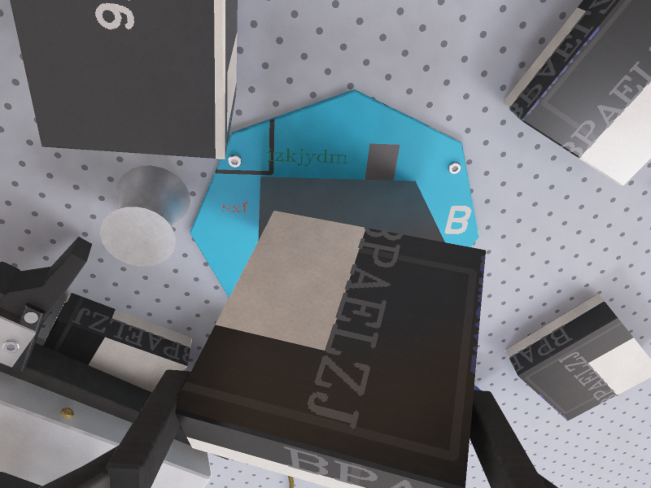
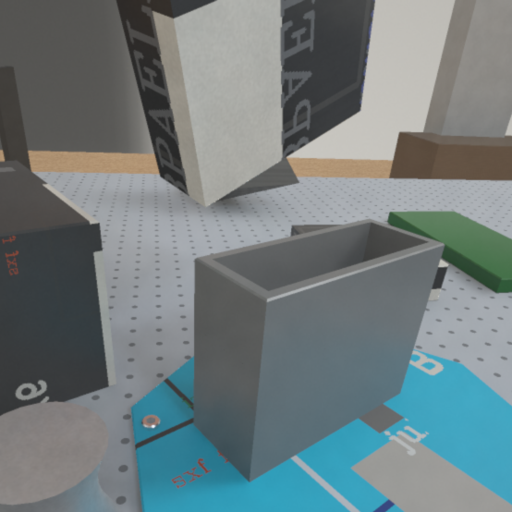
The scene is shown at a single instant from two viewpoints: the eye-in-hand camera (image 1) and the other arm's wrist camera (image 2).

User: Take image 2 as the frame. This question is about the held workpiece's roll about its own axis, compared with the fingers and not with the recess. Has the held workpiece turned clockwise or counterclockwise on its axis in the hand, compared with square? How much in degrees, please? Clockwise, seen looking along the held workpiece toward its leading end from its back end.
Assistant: 4.1 degrees counterclockwise

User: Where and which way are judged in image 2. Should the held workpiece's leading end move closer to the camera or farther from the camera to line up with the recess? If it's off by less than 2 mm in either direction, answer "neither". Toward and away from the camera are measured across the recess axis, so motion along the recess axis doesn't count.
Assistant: Closer

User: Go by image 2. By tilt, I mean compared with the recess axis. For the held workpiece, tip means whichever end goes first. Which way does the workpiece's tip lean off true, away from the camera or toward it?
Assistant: Away

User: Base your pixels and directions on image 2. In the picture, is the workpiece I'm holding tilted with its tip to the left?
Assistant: No

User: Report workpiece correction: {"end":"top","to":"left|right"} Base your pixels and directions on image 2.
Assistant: {"end":"top","to":"right"}

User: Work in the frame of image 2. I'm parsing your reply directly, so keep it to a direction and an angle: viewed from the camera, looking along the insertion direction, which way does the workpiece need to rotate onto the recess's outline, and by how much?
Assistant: clockwise 3.9°
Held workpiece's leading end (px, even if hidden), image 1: (374, 251)
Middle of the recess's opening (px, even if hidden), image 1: (352, 283)
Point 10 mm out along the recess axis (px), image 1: (356, 303)
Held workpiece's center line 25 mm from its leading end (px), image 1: (352, 325)
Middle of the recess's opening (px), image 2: (329, 249)
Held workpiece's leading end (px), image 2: (264, 144)
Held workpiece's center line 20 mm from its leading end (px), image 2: (261, 64)
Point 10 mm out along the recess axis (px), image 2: (336, 209)
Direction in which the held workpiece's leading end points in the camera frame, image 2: [0.09, 0.60, 0.80]
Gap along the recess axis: 20.0 mm
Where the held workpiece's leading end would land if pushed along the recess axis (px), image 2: (259, 219)
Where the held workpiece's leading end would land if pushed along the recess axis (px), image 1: (363, 212)
